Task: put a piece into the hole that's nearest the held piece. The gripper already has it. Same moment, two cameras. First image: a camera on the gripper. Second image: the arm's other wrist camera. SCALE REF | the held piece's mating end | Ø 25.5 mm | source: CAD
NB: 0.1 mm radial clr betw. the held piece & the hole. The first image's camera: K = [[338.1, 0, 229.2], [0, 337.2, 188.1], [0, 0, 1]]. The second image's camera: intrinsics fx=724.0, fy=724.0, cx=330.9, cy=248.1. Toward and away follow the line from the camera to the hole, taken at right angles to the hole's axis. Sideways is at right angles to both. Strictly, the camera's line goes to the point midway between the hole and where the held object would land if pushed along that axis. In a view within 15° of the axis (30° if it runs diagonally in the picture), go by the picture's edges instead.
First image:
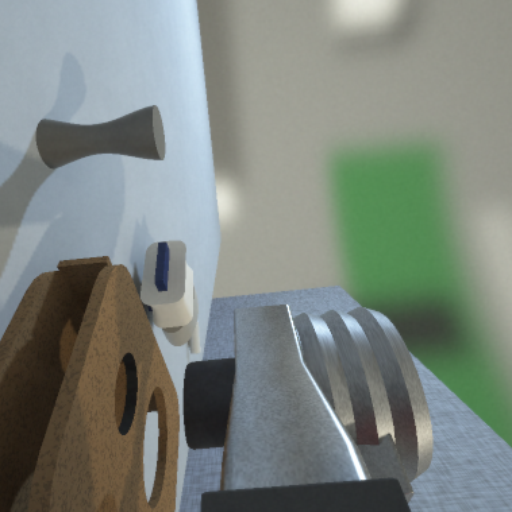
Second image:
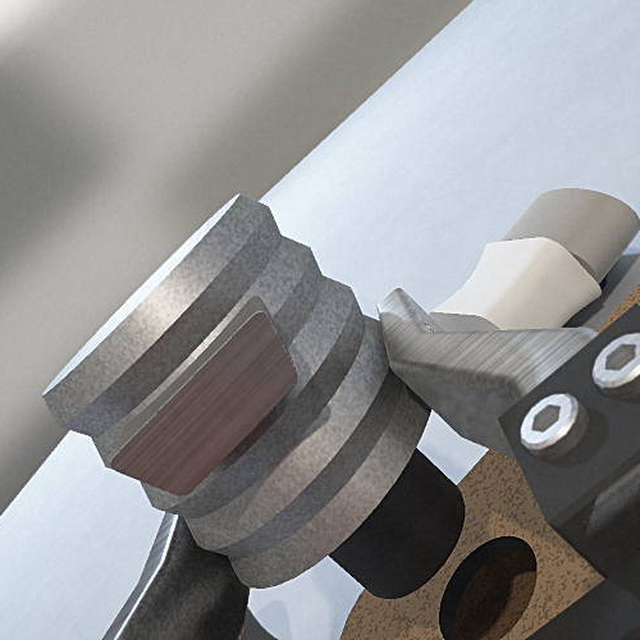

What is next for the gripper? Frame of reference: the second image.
Move the piece 0.0020 m up in the image and 0.0063 m farther from the camera. Then guide it straight in.
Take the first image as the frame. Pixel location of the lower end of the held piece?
(189,403)
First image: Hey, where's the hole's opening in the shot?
(127,391)
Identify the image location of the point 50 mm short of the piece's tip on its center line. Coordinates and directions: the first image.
(333,389)
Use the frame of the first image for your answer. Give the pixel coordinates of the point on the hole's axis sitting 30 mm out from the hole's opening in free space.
(209,383)
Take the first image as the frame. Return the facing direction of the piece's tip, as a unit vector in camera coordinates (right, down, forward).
[-0.99, 0.10, 0.00]
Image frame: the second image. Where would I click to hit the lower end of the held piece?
(416,540)
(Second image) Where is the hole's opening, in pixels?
(486,590)
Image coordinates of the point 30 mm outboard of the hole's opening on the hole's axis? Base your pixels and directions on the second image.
(386,498)
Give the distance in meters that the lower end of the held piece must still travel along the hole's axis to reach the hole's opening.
0.0230 m
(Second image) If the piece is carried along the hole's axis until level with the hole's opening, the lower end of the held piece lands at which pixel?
(495,612)
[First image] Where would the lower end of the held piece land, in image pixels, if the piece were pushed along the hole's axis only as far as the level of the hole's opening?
(122,410)
